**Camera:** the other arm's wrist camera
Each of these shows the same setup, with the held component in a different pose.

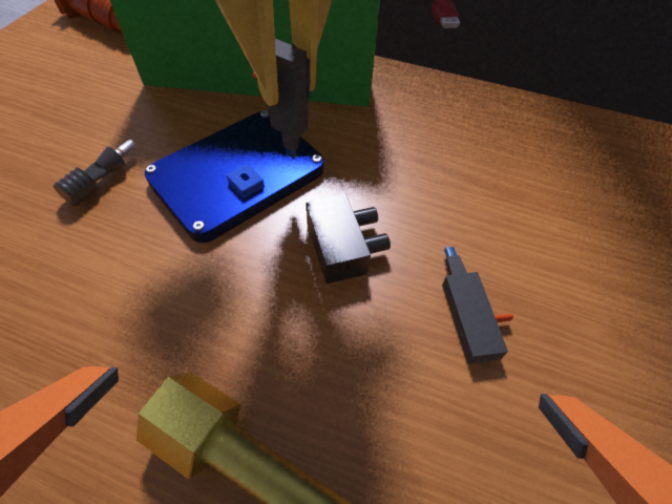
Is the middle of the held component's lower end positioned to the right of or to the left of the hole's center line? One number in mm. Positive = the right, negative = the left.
26.8
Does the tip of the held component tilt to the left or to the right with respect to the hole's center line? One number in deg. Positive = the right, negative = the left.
-0.9
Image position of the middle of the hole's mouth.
(244, 176)
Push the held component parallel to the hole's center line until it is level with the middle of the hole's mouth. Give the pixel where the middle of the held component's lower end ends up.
(292, 170)
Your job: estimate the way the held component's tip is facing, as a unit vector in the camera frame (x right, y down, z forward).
[-0.04, 0.55, 0.83]

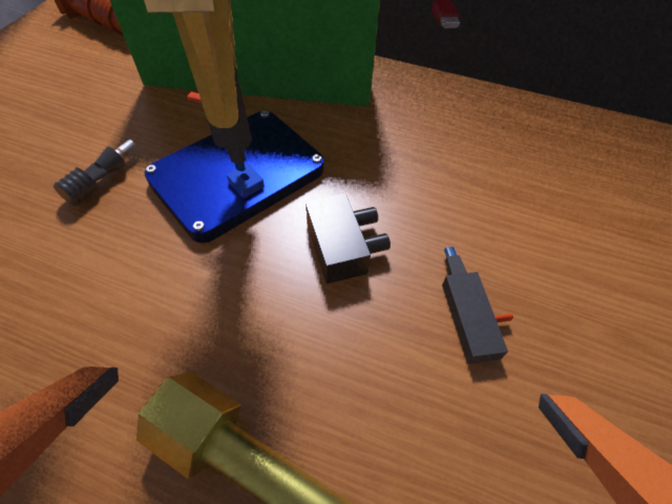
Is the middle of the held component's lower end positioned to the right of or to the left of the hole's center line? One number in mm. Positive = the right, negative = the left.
-1.2
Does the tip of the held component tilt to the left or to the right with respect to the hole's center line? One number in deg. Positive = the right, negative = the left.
1.7
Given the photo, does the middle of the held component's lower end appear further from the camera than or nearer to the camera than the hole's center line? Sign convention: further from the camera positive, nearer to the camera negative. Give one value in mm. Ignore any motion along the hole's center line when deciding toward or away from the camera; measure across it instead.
2.4
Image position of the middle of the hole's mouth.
(244, 176)
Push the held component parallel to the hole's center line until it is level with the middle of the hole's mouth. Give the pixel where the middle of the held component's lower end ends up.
(242, 174)
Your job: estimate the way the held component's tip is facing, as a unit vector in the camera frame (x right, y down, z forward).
[0.01, 0.56, 0.83]

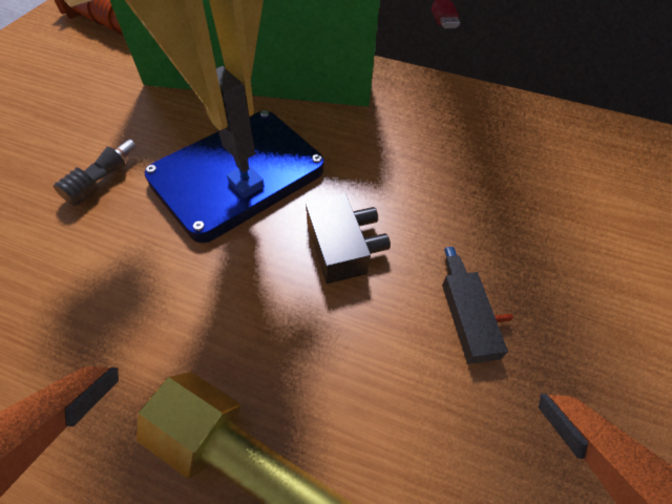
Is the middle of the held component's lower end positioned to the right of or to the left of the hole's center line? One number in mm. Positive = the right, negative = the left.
0.0
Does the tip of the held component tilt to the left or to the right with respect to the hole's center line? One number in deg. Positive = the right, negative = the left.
0.0
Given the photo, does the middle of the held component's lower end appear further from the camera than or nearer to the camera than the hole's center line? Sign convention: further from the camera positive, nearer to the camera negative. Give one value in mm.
0.0
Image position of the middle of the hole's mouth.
(244, 176)
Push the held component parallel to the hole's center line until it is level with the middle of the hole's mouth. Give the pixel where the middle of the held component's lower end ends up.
(244, 176)
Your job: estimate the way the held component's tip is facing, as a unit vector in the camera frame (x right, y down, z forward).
[-0.02, 0.56, 0.83]

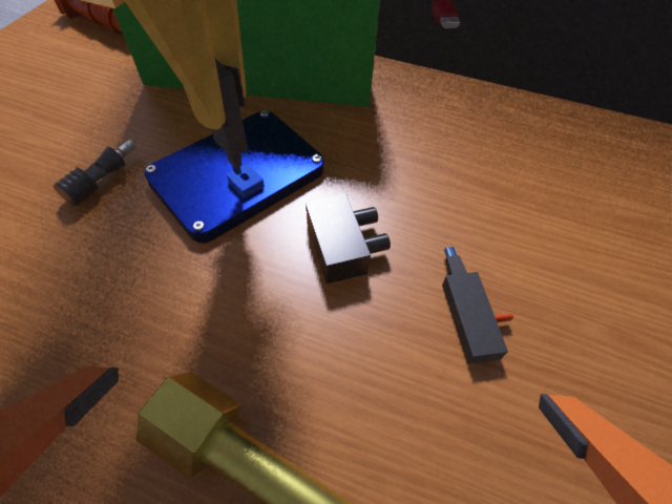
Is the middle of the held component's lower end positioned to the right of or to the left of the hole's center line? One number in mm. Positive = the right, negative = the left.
-3.2
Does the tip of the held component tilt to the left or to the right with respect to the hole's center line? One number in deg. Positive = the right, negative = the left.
0.0
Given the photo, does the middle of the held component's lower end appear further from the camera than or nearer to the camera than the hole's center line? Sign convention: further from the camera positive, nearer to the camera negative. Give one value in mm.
-3.0
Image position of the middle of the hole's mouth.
(244, 176)
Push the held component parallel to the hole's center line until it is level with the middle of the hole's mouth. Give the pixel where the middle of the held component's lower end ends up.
(239, 181)
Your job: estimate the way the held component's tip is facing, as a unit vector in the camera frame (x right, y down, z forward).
[-0.02, 0.56, 0.83]

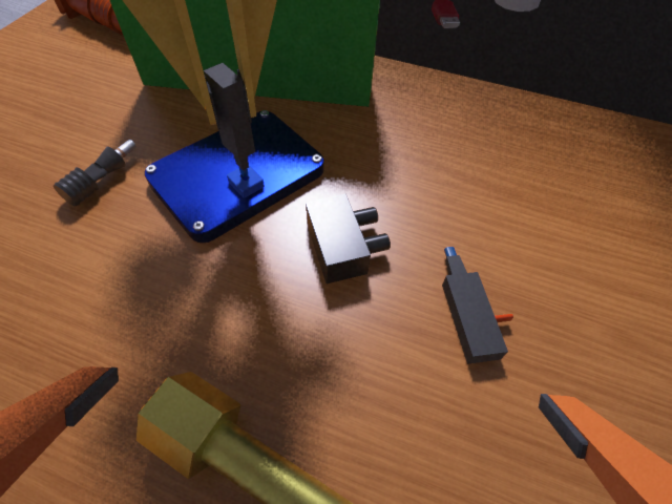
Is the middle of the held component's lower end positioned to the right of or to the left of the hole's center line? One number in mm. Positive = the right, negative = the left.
0.1
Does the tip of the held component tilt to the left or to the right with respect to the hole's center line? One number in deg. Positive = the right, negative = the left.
-0.1
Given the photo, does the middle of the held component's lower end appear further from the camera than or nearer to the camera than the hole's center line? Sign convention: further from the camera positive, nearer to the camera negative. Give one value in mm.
0.2
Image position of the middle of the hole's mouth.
(244, 176)
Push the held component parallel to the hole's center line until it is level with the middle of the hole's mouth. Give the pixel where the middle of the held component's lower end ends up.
(245, 176)
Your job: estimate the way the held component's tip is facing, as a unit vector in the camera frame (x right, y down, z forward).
[-0.02, 0.57, 0.82]
